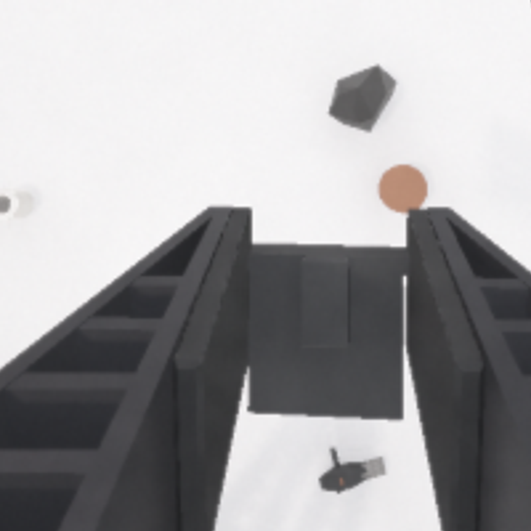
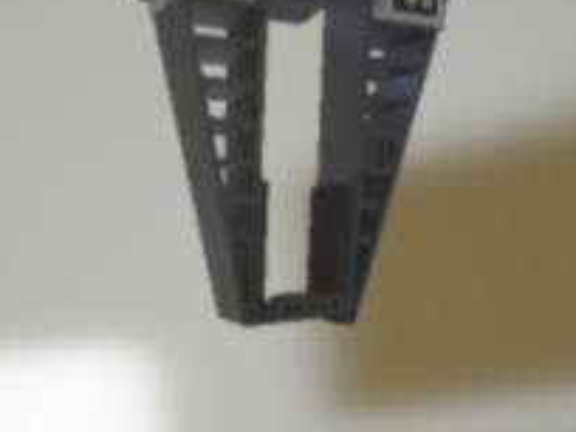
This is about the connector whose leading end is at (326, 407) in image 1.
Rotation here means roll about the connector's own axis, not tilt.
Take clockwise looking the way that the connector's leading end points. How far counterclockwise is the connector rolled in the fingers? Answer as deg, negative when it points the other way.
-4
